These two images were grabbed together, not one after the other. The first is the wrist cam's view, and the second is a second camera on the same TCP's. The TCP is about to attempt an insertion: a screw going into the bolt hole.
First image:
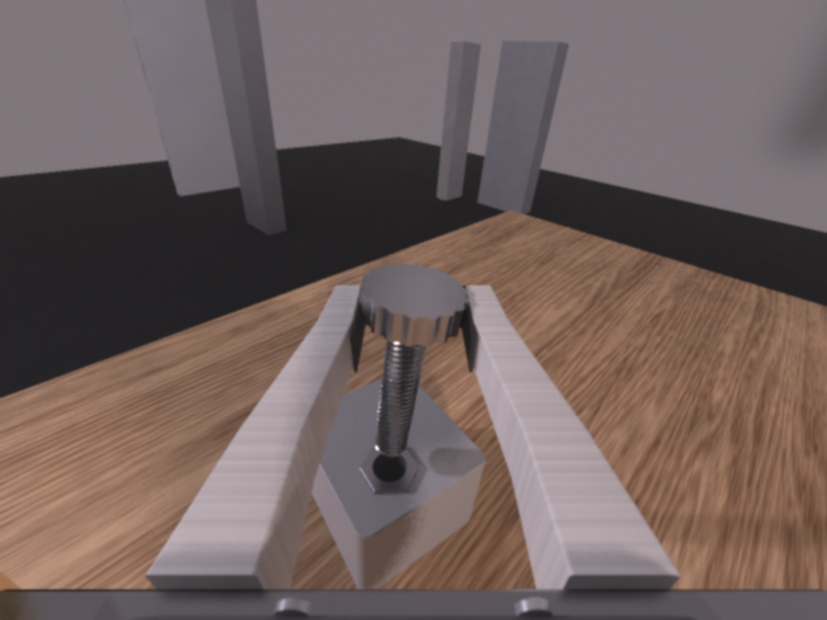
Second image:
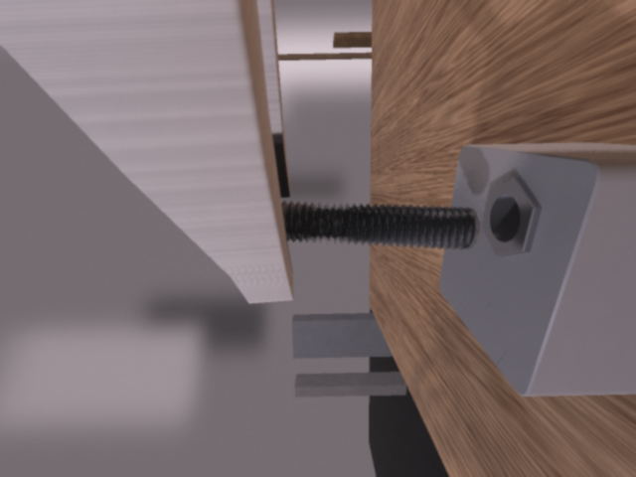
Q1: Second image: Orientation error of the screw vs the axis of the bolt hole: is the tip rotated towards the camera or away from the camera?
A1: towards

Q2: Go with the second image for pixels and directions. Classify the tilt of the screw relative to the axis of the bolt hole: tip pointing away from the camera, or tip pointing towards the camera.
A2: towards

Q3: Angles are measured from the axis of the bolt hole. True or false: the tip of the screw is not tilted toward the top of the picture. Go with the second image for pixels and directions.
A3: True

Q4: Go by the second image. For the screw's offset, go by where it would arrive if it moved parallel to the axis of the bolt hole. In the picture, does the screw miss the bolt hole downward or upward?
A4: It misses downward in the picture.

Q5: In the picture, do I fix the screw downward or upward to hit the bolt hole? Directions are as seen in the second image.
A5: Fix it upward in the picture.

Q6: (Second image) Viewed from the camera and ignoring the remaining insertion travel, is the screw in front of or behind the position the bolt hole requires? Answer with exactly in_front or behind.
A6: behind

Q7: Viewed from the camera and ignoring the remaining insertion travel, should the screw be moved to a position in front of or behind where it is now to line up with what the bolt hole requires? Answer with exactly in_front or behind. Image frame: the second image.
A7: in_front

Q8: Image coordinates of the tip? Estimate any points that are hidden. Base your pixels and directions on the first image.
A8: (390, 443)

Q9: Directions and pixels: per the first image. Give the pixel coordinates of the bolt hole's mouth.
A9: (389, 466)

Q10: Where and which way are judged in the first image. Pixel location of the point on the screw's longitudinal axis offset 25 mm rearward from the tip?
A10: (396, 407)

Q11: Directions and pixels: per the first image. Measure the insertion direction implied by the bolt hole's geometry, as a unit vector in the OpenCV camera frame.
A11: [-0.06, 0.83, 0.55]

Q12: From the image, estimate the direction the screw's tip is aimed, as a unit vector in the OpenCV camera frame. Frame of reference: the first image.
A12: [-0.13, 0.83, 0.54]

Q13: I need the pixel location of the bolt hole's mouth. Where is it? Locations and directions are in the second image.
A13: (503, 218)

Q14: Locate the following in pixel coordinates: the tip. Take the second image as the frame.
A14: (469, 228)

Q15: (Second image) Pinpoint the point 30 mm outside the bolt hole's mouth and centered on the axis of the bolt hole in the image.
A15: (418, 220)

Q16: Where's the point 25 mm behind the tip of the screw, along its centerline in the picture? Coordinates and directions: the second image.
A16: (400, 225)

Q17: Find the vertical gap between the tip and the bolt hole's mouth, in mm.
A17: 9.8

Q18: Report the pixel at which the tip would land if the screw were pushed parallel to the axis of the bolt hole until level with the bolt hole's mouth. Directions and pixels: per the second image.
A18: (496, 228)

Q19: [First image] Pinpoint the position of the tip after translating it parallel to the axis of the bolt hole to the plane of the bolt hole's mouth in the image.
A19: (390, 456)

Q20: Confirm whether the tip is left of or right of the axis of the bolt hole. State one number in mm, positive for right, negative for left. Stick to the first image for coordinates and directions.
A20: 0.0
